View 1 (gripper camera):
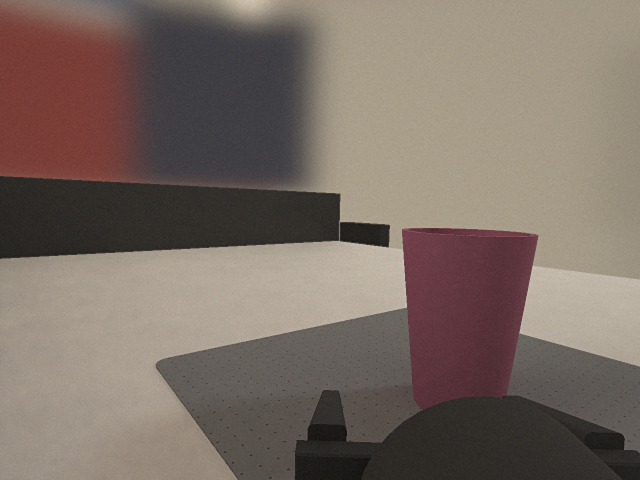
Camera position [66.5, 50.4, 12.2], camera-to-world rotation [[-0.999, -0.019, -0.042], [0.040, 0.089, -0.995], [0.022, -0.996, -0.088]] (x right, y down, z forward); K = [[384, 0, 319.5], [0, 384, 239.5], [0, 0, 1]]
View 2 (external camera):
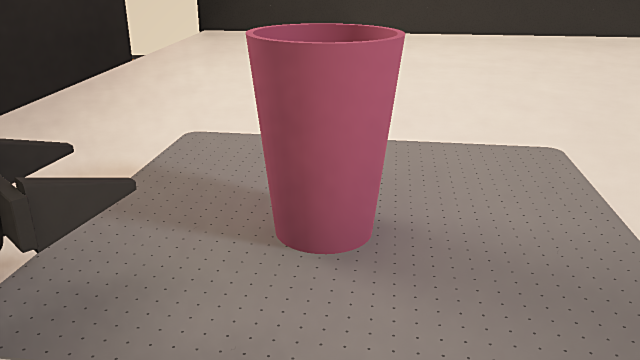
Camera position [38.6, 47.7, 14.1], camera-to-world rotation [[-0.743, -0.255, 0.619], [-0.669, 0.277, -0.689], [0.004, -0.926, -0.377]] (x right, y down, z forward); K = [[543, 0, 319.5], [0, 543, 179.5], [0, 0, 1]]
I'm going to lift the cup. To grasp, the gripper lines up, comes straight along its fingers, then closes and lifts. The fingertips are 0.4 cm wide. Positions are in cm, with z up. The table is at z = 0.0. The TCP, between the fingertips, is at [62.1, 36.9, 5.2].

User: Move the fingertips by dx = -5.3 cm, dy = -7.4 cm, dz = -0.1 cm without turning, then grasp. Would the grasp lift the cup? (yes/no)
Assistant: no

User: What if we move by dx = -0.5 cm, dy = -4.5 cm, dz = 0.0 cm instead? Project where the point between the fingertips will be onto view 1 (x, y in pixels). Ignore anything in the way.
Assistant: [402, 351]

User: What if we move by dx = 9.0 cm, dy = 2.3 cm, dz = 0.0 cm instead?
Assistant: [148, 434]

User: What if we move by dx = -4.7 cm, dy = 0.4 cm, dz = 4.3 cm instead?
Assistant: [560, 285]

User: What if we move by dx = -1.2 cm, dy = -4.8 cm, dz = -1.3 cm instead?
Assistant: [413, 374]

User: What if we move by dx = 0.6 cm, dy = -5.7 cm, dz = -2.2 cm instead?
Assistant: [375, 384]

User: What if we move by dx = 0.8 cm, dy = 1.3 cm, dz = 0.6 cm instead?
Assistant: [408, 398]

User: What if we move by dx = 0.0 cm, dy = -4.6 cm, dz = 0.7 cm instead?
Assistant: [392, 336]
